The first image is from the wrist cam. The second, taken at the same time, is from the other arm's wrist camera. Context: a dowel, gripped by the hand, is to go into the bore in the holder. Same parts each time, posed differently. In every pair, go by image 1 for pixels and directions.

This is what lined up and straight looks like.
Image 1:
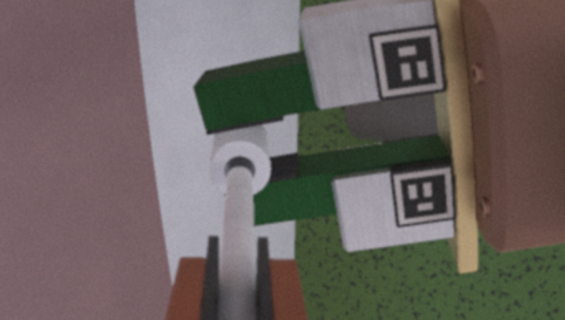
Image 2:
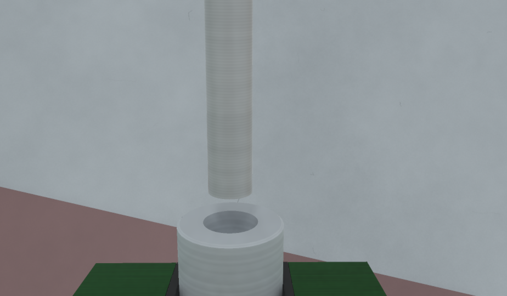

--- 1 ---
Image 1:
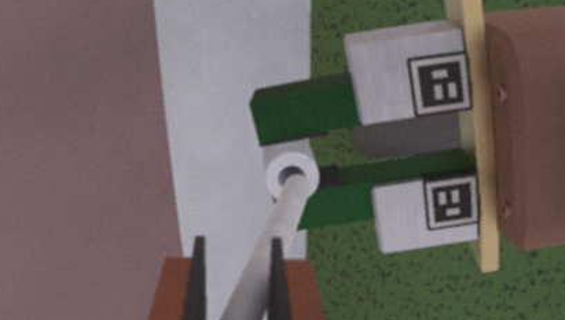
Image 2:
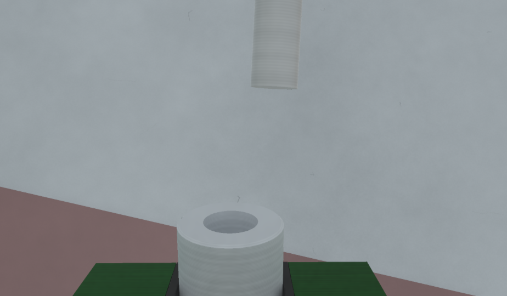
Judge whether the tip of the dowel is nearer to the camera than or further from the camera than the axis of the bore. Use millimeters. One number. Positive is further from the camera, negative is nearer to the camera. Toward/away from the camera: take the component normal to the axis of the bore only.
-5.9
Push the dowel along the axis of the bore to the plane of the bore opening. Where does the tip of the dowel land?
(291, 158)
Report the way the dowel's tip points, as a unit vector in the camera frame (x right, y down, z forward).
[0.22, -0.49, 0.85]

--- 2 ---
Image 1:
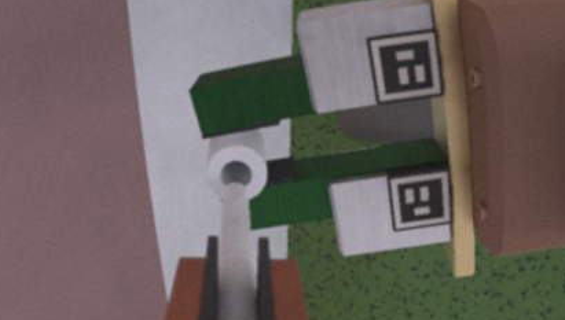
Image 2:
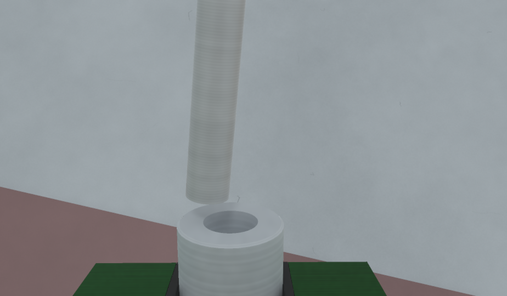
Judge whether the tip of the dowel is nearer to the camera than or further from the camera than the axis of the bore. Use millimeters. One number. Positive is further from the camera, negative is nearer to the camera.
+3.5
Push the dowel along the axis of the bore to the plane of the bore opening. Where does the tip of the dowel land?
(235, 187)
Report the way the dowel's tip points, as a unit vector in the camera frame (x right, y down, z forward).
[-0.05, -0.45, 0.89]
